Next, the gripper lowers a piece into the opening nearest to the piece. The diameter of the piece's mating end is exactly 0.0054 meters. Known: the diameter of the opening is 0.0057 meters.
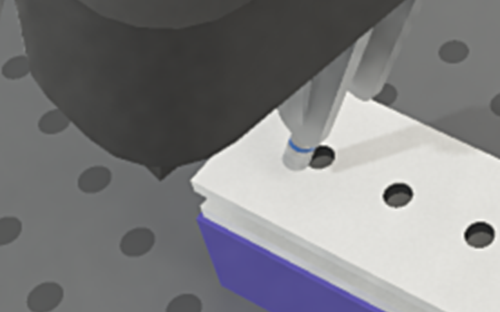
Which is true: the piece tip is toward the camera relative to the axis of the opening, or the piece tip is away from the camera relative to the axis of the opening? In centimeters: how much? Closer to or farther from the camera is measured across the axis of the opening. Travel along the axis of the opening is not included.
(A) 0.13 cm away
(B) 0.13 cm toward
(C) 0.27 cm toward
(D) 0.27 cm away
C
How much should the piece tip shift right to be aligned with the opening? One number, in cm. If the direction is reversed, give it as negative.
0.48
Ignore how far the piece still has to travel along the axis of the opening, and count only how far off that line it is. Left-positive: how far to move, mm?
-4.8 mm
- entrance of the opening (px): (320, 157)
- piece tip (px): (295, 161)
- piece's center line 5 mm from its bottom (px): (301, 145)
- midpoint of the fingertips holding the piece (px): (327, 108)
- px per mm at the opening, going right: 5.1
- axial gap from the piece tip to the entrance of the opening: 0.45 cm
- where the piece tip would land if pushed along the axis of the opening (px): (298, 174)
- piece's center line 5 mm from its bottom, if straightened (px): (291, 146)
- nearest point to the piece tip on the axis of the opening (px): (317, 143)
